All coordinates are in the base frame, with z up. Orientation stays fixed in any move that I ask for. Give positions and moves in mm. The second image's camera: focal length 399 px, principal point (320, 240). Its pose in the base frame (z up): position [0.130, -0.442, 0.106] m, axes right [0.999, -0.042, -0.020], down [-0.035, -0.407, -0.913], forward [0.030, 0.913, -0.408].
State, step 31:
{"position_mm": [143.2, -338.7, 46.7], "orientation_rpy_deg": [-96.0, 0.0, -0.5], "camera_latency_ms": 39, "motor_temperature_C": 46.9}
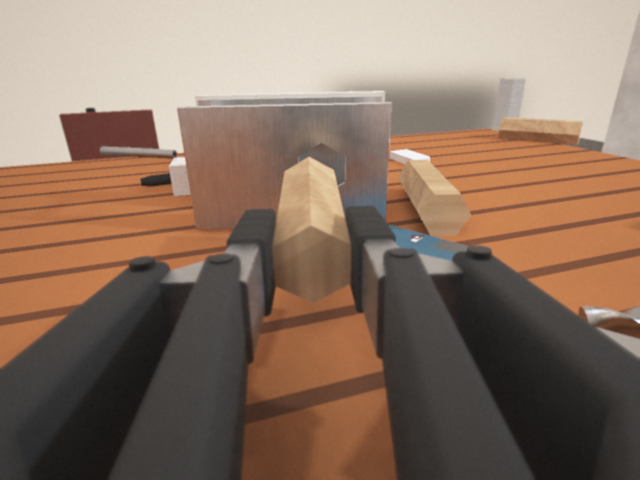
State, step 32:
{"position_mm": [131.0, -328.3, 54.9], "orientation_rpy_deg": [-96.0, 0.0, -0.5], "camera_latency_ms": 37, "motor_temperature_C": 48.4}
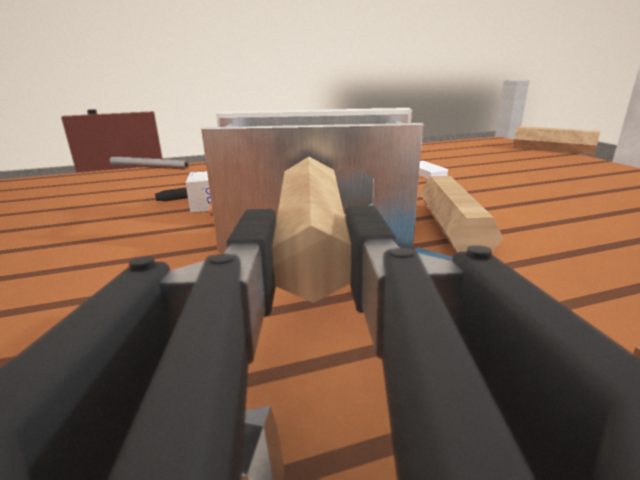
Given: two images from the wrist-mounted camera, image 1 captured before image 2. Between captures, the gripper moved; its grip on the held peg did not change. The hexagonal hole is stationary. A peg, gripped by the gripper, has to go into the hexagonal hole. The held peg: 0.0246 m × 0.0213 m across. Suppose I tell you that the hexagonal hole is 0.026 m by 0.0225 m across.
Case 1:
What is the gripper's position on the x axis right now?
131.0
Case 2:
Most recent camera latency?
37 ms
